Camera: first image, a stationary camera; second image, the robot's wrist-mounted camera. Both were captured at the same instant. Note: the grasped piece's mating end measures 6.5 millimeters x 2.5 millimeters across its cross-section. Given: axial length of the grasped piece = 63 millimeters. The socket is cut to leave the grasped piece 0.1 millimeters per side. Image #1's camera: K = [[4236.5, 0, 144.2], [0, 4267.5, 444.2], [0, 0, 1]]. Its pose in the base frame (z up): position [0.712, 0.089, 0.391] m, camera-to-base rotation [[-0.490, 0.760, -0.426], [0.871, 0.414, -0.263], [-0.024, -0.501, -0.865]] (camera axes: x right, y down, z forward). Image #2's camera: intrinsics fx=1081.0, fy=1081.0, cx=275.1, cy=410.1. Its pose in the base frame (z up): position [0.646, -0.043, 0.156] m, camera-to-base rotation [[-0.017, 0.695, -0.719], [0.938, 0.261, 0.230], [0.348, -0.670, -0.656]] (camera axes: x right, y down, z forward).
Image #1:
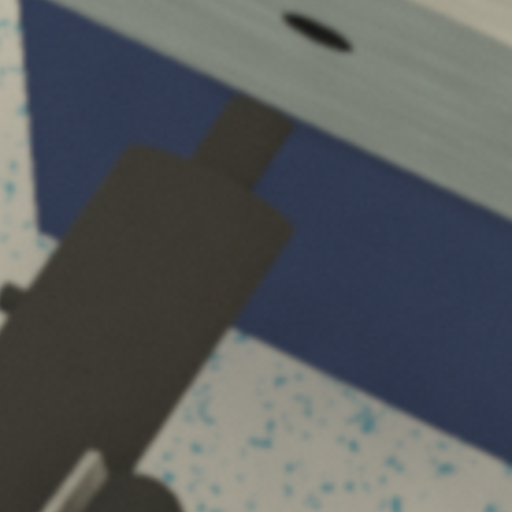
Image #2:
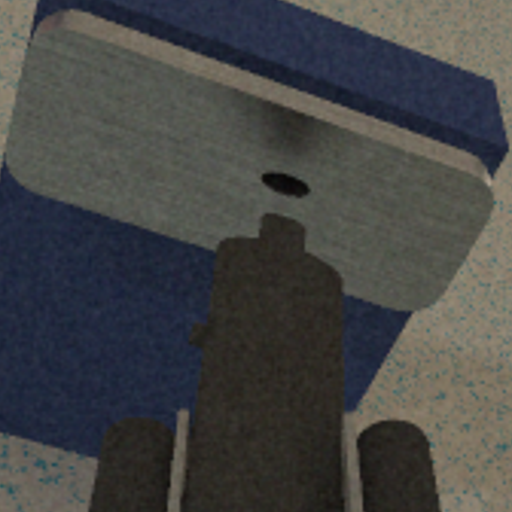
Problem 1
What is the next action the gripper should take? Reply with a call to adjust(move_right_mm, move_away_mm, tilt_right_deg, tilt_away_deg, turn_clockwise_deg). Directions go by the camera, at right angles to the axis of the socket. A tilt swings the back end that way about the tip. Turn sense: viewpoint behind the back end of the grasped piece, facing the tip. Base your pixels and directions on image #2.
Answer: adjust(0.0, -0.1, 0, 0, 0)
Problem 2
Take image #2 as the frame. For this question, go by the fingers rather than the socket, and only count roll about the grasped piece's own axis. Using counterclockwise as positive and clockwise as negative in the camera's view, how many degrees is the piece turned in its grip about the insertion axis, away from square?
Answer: -20°
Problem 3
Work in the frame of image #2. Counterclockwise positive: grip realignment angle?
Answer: +20°
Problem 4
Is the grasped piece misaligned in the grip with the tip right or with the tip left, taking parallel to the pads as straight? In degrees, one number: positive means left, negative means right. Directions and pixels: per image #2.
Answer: -2
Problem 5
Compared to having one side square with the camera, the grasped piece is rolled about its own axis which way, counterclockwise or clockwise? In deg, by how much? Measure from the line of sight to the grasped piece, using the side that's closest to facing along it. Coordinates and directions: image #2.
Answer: Clockwise, 18 degrees
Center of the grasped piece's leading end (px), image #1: [264, 110]
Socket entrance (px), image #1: [317, 32]
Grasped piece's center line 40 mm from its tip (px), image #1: [32, 448]
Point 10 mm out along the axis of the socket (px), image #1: [262, 112]
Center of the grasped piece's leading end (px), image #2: [283, 223]
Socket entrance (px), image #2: [285, 184]
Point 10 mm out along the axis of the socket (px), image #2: [283, 223]
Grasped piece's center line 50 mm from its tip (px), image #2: [266, 496]
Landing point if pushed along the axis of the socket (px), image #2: [285, 185]
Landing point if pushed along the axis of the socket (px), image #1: [317, 33]
